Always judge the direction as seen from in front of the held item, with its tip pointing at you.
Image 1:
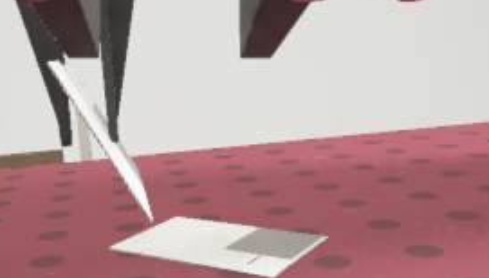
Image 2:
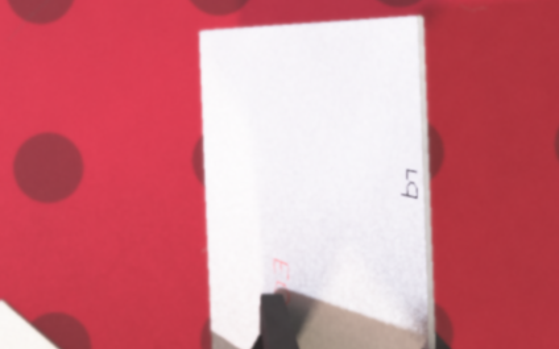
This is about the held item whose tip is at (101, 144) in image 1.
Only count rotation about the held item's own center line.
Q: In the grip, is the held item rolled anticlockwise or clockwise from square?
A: Anticlockwise
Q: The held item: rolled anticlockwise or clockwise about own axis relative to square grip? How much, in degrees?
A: 27° anticlockwise
